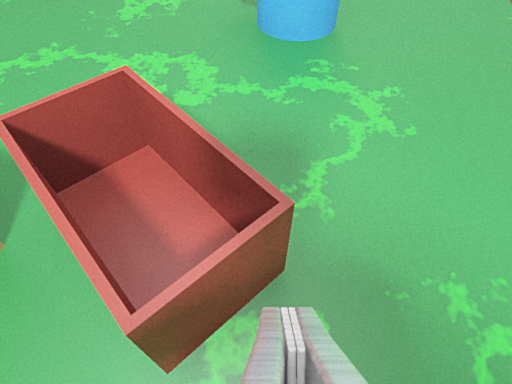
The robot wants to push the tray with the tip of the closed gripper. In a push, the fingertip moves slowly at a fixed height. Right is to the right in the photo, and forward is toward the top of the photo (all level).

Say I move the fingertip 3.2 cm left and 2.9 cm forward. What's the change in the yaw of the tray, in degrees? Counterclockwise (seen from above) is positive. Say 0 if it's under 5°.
0
